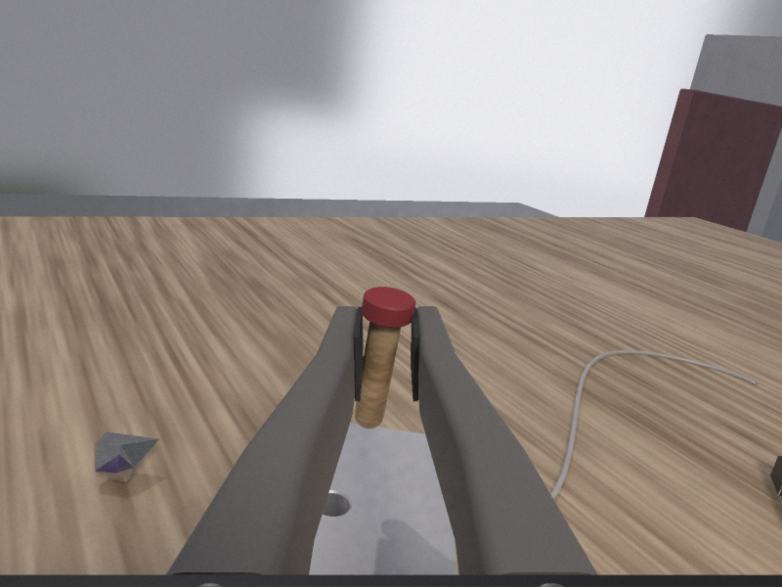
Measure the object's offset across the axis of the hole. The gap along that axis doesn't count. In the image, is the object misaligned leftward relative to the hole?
No
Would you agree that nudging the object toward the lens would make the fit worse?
No
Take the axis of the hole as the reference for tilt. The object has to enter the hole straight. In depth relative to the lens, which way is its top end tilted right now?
Toward the lens
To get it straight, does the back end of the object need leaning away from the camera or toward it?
Away from the camera
